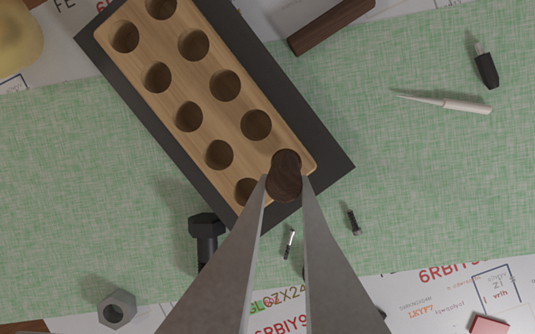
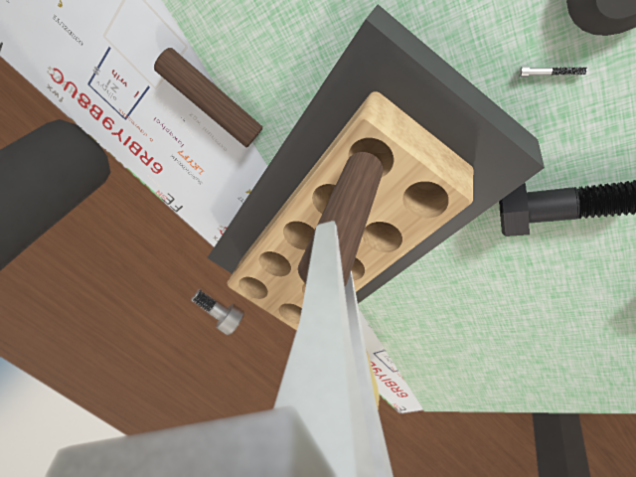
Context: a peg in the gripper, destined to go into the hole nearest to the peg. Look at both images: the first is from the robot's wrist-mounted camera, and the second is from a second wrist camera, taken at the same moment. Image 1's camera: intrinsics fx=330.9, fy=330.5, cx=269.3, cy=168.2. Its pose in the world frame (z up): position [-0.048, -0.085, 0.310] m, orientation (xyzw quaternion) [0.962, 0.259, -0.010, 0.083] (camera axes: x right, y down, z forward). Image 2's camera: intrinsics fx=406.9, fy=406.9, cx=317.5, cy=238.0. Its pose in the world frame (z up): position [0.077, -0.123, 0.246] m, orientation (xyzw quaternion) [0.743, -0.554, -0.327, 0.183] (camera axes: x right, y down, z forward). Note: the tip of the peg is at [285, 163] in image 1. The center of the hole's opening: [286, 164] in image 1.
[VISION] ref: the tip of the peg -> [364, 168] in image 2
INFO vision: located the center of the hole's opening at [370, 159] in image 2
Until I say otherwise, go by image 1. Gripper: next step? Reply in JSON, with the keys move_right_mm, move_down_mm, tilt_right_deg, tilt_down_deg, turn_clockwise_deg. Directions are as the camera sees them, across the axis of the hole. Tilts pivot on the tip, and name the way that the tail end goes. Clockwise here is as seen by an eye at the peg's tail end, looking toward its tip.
{"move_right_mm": 0.1, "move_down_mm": 1.5, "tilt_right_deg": 0, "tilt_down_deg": 0, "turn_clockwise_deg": 0}

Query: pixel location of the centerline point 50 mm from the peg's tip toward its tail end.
[284, 175]

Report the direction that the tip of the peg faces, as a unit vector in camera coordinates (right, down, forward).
[0.06, -0.15, 0.99]

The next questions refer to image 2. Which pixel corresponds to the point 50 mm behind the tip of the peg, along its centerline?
[339, 230]

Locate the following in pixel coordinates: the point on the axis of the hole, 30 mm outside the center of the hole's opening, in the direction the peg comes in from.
[358, 191]

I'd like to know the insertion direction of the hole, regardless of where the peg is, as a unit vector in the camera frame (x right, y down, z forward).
[0.28, -0.63, 0.72]

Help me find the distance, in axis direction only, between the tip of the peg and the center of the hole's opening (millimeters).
9 mm

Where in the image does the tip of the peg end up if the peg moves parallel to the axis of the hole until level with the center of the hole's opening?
[367, 159]

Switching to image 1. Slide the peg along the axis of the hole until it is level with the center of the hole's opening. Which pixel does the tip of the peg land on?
[286, 161]
